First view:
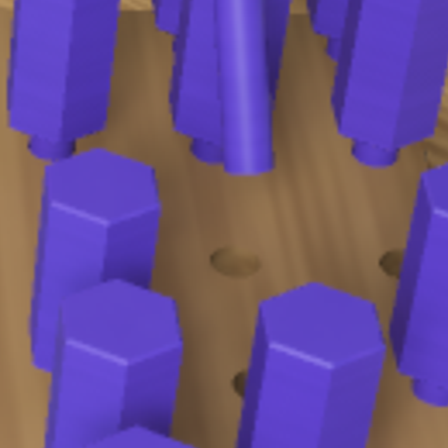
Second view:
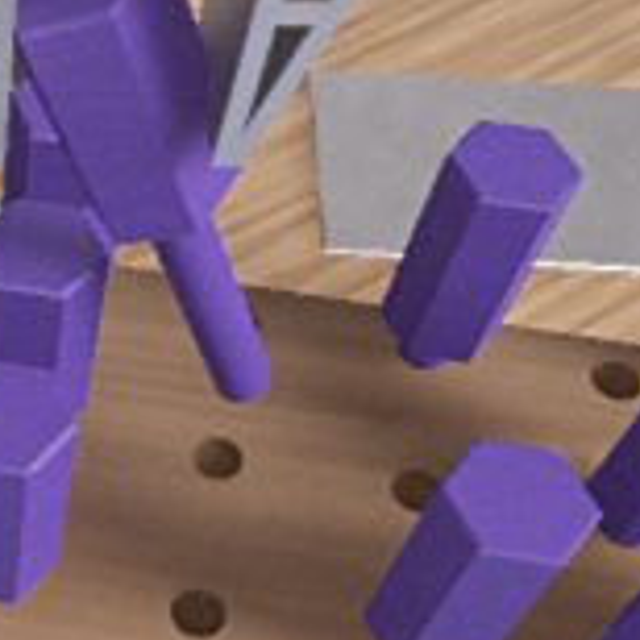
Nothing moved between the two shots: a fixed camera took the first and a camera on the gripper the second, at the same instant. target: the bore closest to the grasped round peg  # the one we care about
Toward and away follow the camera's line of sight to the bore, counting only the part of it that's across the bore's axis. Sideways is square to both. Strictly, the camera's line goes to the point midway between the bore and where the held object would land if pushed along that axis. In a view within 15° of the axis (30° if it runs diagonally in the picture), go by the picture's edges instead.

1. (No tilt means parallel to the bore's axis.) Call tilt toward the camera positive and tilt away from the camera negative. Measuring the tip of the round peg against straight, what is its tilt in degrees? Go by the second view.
-11°
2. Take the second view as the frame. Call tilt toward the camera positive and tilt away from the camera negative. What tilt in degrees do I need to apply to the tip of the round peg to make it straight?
+11°
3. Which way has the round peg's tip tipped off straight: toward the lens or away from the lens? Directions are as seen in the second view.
Away from the lens, by 11°.
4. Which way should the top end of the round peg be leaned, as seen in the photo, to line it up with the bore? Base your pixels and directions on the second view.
Right
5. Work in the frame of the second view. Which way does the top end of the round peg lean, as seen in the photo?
Left
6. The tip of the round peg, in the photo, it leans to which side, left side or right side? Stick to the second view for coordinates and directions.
right
